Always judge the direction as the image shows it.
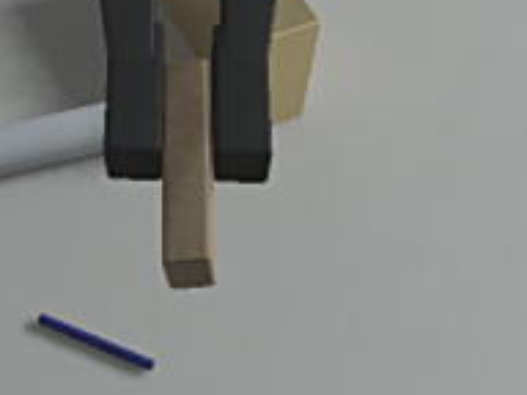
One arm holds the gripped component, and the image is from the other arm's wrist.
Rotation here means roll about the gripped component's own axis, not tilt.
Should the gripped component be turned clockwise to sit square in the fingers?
Yes
